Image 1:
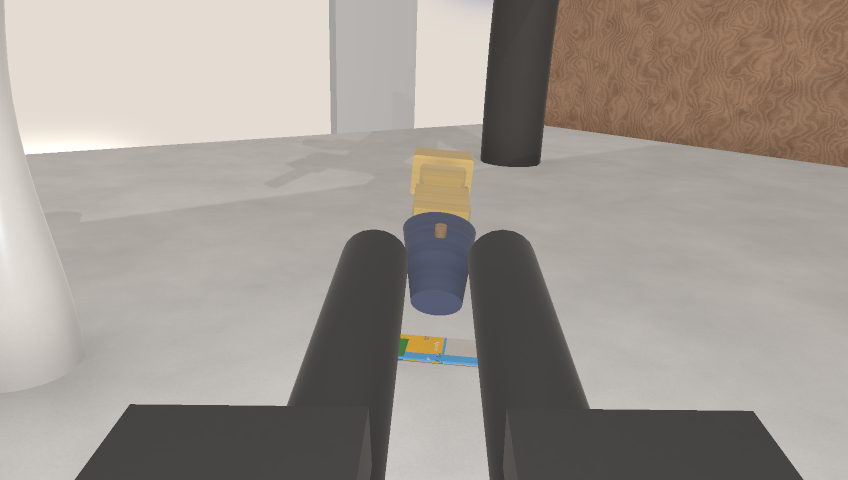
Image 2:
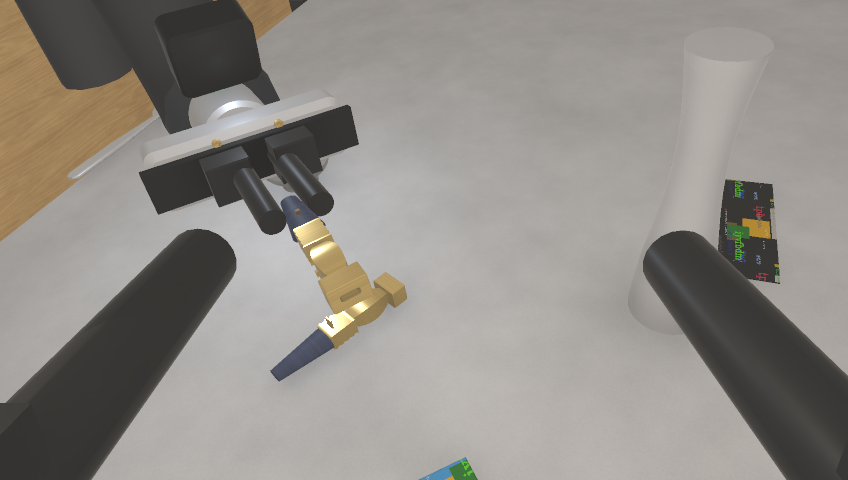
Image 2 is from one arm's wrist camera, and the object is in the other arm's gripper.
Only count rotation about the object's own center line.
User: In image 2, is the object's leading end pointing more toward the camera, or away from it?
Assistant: toward
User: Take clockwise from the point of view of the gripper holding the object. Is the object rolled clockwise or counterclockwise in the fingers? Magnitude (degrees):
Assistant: clockwise, 5 deg
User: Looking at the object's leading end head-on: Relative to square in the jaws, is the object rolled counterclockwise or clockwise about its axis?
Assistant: counterclockwise
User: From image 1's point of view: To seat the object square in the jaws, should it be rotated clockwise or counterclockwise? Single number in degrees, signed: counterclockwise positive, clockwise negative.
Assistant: 5
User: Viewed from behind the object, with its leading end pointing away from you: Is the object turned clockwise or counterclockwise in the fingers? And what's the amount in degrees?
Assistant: clockwise, 5 deg
